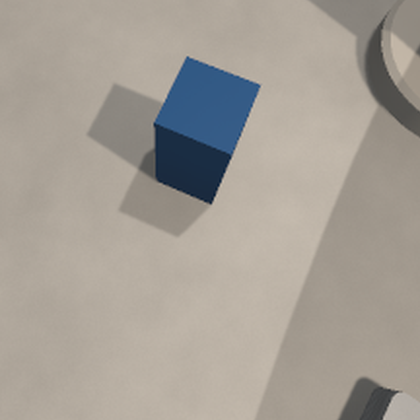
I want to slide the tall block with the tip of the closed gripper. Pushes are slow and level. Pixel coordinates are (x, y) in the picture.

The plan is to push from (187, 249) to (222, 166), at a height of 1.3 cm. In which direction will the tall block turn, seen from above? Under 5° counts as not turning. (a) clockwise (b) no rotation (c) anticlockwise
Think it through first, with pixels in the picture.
In the picture, it goes mostly up.
The center of mass is at (200, 140). Projected to the push's height, it's at (197, 157).
The push's line passes right of the center of mass.
Pushing up, right of the center of mass, turns it counterclockwise.
Answer: c
